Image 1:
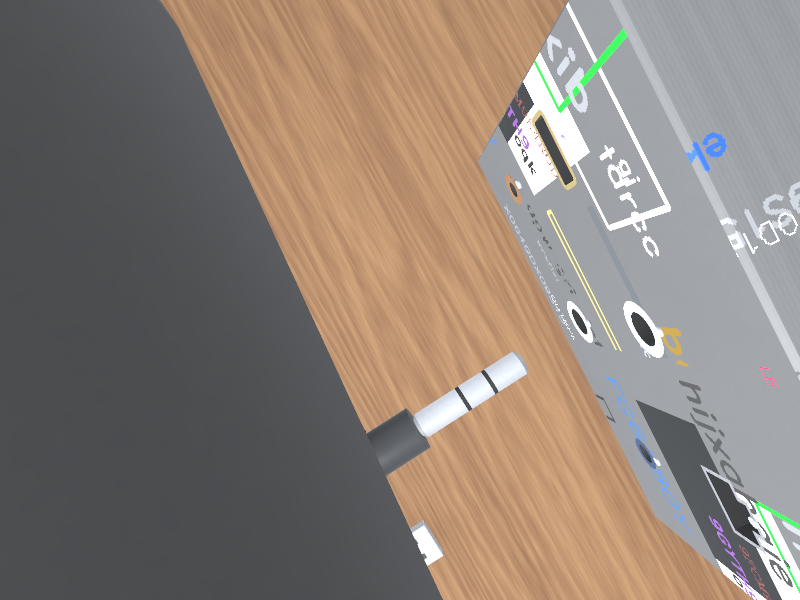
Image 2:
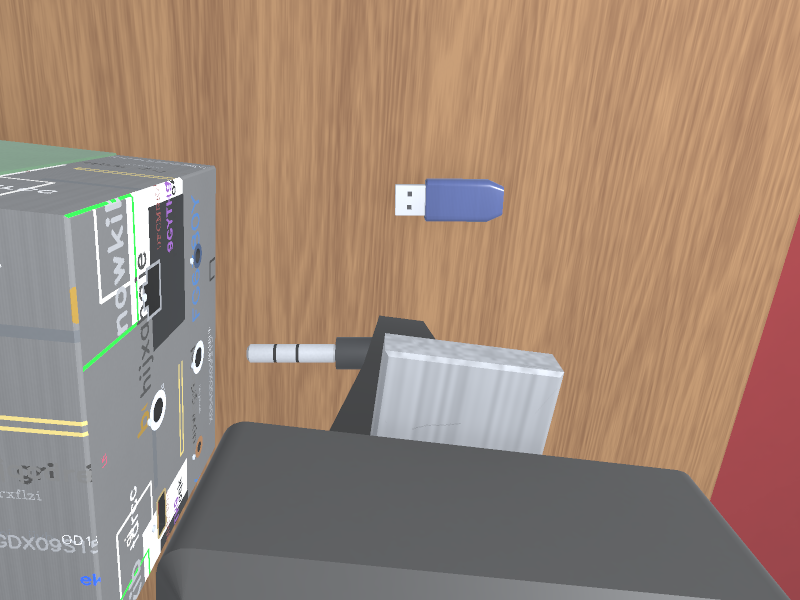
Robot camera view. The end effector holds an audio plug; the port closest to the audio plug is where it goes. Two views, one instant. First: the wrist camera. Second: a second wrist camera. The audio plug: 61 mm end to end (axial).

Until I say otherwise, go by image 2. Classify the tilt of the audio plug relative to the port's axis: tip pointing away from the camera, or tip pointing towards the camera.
away
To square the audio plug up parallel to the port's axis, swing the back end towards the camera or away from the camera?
away
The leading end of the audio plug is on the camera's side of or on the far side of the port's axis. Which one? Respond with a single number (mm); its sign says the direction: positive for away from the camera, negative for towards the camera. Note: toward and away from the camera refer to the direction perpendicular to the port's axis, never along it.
0
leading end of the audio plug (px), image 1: (522, 360)
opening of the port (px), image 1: (579, 321)
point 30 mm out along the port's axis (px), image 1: (467, 377)
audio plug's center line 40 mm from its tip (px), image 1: (383, 450)
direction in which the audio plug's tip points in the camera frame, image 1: [0.84, -0.54, 0.01]
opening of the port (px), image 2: (198, 357)
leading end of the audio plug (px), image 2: (248, 353)
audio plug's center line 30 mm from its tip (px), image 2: (336, 353)
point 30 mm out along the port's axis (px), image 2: (287, 365)
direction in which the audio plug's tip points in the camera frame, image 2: [-1.00, 0.00, -0.02]
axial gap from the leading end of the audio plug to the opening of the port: 16 mm
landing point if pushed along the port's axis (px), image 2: (199, 348)
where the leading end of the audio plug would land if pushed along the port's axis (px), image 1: (582, 330)
